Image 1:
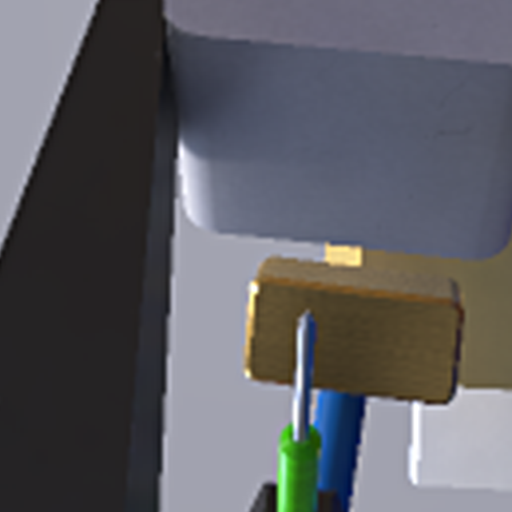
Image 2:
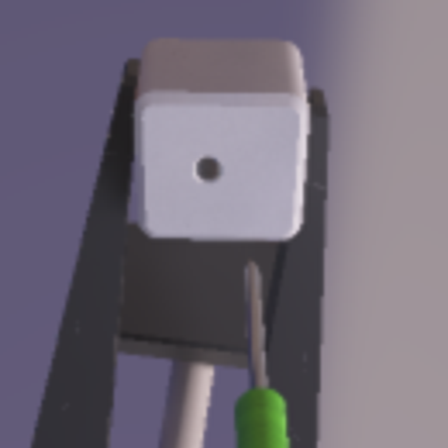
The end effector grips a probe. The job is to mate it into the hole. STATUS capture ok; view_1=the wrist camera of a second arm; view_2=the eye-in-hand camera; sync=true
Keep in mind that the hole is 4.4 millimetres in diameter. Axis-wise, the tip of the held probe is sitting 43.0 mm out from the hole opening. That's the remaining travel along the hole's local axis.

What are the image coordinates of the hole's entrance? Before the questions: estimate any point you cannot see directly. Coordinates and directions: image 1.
[377, 141]
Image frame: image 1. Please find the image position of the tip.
[308, 311]
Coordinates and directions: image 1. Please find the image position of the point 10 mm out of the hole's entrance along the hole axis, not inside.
[372, 199]
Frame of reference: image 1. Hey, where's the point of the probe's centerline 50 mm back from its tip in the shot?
[298, 482]
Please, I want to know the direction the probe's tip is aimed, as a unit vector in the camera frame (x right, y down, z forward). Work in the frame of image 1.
[0.01, -0.72, -0.69]
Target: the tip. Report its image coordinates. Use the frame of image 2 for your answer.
[251, 261]
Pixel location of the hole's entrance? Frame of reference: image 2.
[207, 170]
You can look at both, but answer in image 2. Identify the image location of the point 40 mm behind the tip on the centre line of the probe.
[260, 428]
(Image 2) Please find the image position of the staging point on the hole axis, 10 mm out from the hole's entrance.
[207, 194]
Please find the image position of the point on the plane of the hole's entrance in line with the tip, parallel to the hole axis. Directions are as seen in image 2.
[246, 143]
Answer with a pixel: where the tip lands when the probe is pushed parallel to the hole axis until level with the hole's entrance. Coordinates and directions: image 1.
[314, 98]
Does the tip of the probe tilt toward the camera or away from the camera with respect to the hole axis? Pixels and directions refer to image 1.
away
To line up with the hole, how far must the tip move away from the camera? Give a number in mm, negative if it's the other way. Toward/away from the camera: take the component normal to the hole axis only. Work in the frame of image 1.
-5.0
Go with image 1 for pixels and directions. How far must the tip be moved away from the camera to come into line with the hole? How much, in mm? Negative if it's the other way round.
-5.0
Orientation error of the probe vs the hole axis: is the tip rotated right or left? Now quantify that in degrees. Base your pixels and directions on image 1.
right, 1°
